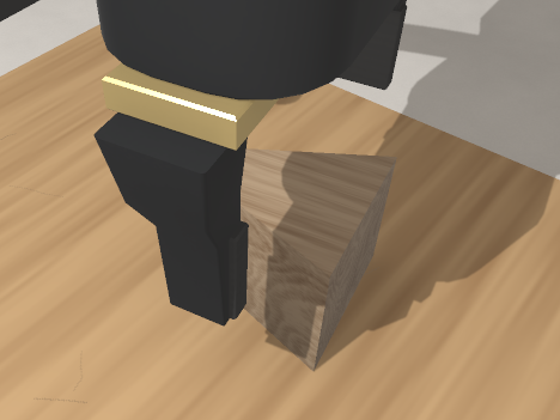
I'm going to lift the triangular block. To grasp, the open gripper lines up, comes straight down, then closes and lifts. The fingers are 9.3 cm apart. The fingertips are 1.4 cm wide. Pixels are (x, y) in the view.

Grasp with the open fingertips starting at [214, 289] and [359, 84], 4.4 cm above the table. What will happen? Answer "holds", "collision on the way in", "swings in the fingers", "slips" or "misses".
misses
